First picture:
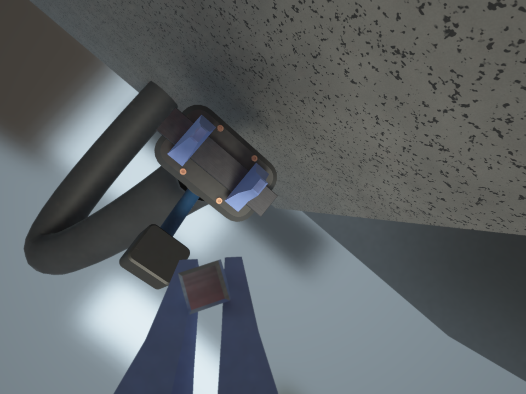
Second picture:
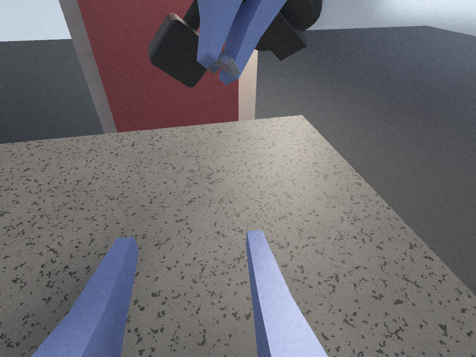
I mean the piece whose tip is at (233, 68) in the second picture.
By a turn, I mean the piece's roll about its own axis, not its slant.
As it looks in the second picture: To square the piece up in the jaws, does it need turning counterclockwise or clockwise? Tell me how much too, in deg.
14.9 deg counterclockwise
